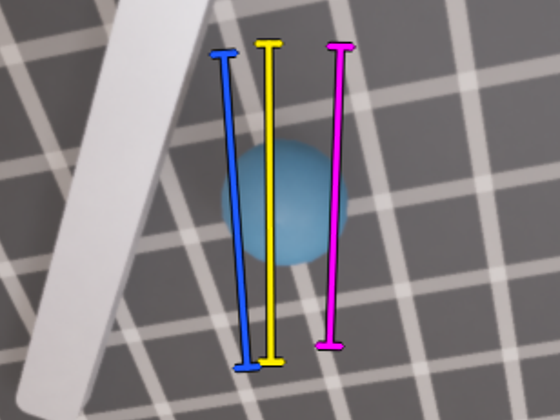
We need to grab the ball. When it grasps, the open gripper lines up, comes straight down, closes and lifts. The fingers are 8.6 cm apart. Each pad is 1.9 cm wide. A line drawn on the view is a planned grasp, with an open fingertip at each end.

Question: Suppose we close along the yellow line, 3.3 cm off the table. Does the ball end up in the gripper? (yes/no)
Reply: no
